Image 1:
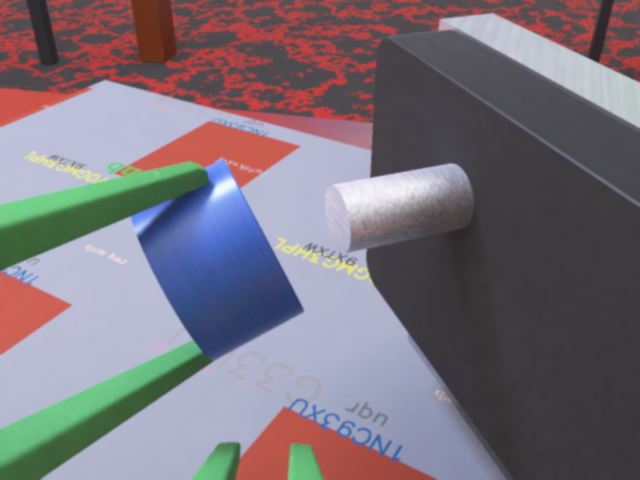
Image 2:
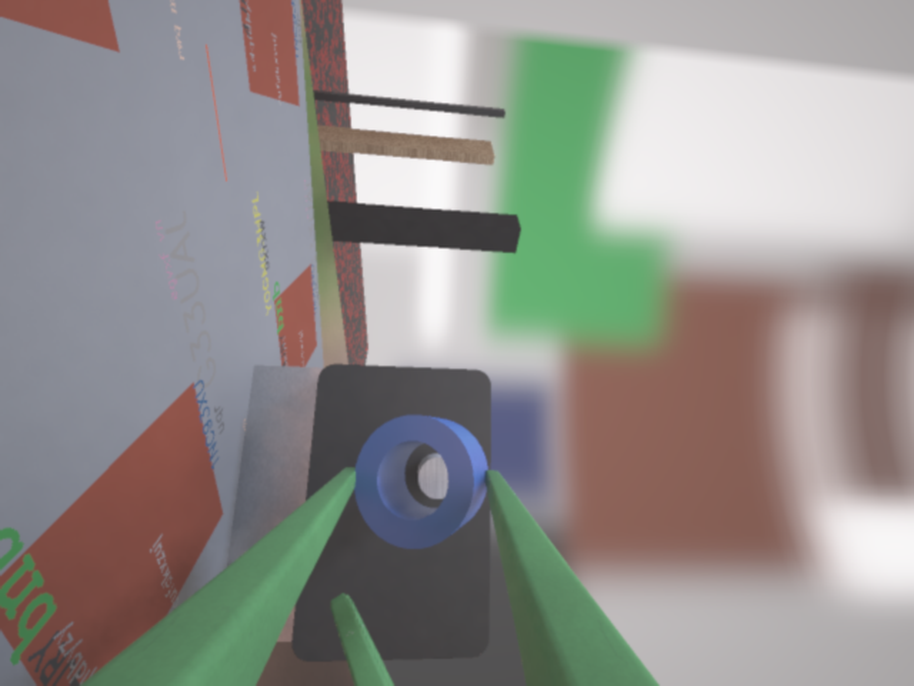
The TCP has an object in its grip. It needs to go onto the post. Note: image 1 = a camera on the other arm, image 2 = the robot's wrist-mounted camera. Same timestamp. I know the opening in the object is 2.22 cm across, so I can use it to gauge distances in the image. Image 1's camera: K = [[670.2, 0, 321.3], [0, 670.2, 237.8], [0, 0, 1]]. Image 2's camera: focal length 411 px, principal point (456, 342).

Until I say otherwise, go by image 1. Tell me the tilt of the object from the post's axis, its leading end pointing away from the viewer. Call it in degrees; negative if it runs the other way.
-12.1

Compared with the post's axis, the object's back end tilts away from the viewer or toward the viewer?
away

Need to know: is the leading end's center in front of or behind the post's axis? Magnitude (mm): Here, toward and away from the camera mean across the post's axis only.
behind, 3.6 mm

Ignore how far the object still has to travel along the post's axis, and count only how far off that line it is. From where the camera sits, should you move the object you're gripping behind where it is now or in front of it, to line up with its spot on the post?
In front

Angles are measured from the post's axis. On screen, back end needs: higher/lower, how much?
Higher, 16.7°

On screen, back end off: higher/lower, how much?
Lower, 16.7°
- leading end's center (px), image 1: (264, 235)
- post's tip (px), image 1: (337, 219)
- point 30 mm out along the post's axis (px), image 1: (202, 246)
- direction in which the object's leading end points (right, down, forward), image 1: [0.88, -0.47, 0.08]
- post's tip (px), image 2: (438, 477)
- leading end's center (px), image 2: (434, 473)
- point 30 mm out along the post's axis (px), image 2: (443, 487)
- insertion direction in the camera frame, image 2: [-0.10, 0.22, 0.97]
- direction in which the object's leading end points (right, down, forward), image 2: [0.26, 0.22, 0.94]
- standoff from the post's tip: 15.9 mm
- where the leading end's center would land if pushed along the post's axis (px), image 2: (432, 470)
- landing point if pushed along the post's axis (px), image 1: (332, 222)

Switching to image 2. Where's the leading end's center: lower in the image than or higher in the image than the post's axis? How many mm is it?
higher, 2.9 mm
